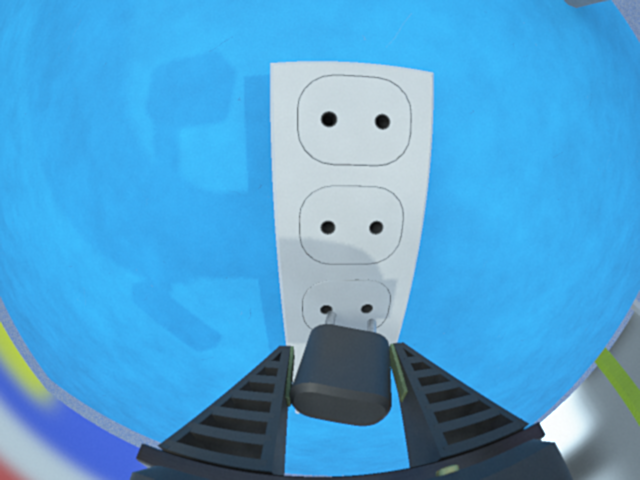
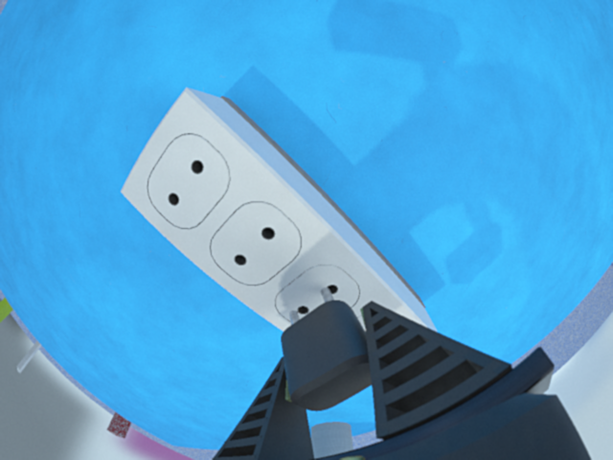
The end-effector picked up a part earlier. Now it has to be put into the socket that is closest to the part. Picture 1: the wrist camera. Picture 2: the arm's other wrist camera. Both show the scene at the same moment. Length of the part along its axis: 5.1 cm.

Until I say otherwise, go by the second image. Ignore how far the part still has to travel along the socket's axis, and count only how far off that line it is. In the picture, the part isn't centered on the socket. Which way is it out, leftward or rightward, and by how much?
Leftward, 4 mm
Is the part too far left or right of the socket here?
left
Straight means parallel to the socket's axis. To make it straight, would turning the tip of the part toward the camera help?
Yes
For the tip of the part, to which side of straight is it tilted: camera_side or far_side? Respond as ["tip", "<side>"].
["tip", "far_side"]
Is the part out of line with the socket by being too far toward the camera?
Yes
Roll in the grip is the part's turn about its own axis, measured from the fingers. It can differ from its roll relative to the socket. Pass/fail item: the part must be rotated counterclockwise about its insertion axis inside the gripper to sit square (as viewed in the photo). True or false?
True
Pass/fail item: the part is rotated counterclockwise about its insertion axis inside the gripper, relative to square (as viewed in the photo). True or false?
False
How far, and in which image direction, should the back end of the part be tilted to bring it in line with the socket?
11° to the left
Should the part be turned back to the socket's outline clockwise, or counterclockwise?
counterclockwise
